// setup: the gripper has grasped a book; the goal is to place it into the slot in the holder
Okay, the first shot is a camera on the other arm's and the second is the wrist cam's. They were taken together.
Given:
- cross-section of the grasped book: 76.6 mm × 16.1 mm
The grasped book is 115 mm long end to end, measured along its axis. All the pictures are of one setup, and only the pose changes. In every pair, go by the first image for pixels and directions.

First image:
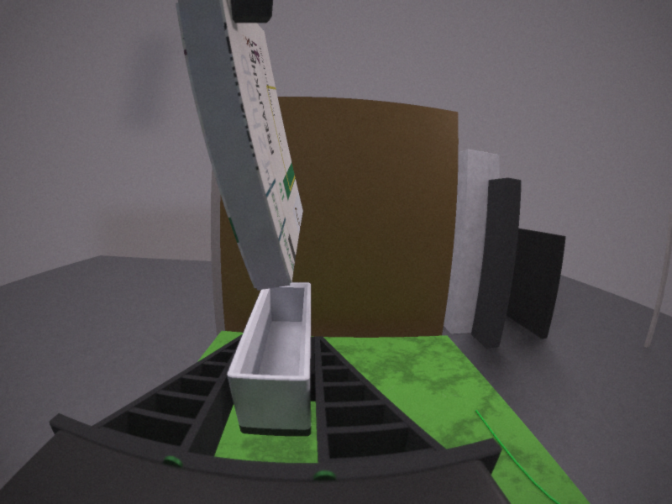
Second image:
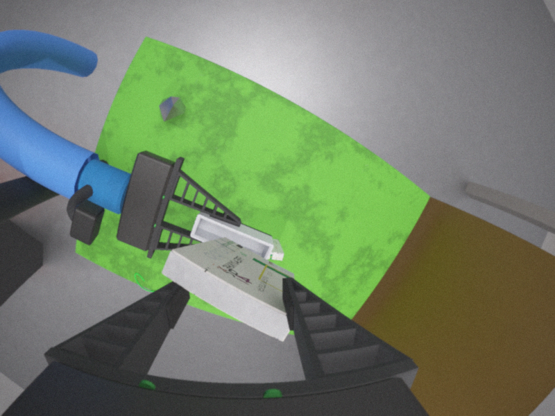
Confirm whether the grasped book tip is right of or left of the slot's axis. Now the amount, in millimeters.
Right, 3.0 mm

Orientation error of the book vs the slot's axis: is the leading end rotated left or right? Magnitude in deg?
Right, 14°
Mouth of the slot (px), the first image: x=279, y=316
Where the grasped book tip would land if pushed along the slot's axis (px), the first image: x=284, y=292
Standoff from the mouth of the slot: 27.5 mm

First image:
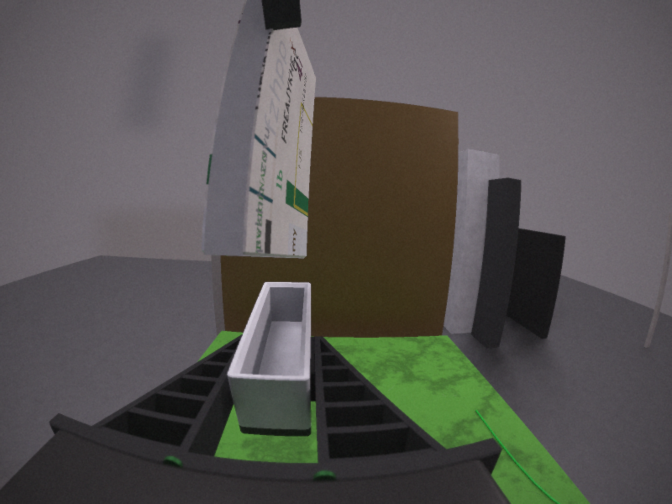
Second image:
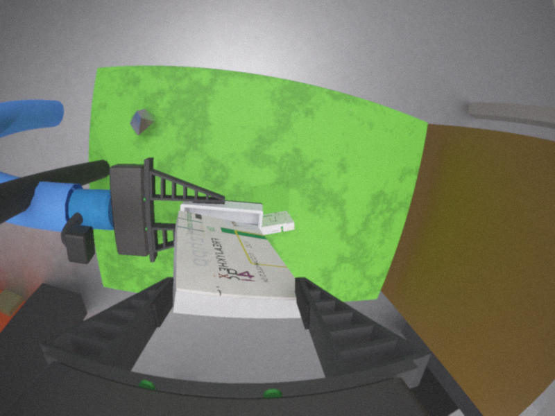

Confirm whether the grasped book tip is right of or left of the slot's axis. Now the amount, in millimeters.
Left, 4.5 mm

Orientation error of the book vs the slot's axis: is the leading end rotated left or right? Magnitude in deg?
Left, 3°
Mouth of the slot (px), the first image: x=279, y=316
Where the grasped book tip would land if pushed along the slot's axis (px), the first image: x=269, y=315
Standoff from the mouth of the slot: 28.0 mm
